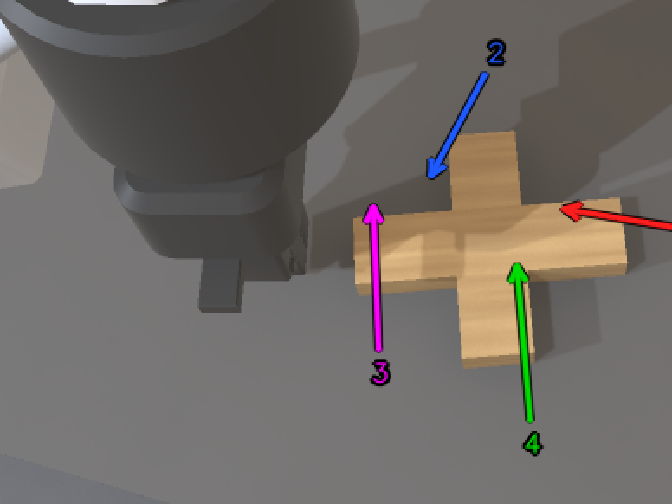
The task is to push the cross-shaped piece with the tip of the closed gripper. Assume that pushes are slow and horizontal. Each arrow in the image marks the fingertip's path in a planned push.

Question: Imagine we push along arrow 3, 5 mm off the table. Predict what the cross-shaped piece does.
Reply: It slides, and turns clockwise by about 40° (seen from above).
